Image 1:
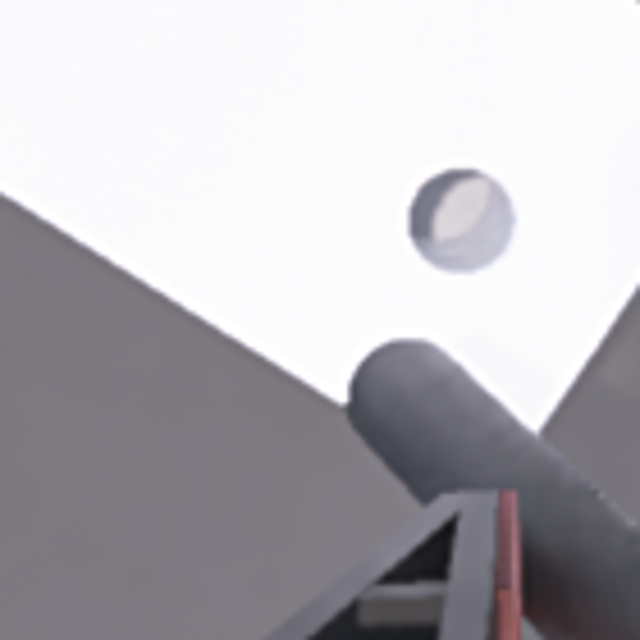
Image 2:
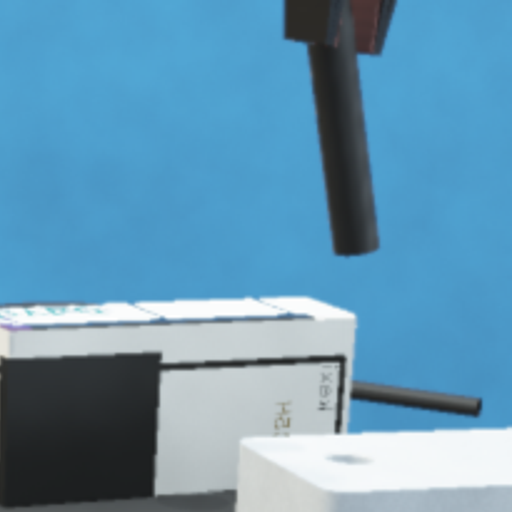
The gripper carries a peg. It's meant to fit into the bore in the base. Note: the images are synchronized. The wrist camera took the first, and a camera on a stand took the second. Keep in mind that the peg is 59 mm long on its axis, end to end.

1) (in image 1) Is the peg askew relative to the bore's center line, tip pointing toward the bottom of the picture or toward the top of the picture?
up

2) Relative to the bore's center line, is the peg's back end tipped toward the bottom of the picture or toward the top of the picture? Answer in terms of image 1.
down

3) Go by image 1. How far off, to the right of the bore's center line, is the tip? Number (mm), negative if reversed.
-9.2

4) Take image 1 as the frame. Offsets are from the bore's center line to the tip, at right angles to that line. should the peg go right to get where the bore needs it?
yes

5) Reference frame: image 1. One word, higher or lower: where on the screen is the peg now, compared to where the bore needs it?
lower

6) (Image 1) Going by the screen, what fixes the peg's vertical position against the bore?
Bring it higher

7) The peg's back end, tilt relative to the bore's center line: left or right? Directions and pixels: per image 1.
right

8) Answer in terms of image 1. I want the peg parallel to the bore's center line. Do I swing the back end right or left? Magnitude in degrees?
left, 12°

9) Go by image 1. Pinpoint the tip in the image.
(403, 393)

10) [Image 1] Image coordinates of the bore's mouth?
(461, 221)

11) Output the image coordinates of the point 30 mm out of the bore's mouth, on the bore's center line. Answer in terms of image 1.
(504, 278)

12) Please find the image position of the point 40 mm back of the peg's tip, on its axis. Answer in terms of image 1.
(588, 580)

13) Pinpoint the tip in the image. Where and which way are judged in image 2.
(356, 249)

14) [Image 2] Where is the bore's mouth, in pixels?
(349, 458)

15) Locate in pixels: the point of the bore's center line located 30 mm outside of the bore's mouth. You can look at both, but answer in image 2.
(361, 308)

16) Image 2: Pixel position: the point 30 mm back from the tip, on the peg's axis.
(337, 98)

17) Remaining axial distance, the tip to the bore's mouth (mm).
39.8 mm

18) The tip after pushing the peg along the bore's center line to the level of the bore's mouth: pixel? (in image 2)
(341, 445)

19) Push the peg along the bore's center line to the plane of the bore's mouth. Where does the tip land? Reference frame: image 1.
(361, 301)

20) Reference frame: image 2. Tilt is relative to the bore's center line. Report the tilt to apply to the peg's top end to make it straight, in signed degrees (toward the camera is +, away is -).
-8°

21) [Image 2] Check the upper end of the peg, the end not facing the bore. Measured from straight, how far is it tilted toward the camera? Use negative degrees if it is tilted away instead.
8°
